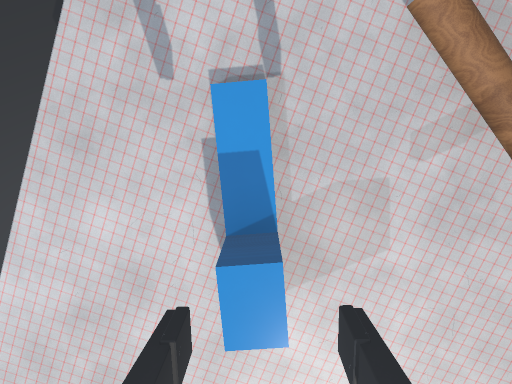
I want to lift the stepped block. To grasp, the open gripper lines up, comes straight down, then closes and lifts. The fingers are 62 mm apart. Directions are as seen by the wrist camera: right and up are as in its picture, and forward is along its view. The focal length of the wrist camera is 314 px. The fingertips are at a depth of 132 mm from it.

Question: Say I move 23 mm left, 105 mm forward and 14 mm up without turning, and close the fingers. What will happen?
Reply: A finger hits the stepped block on the way in.
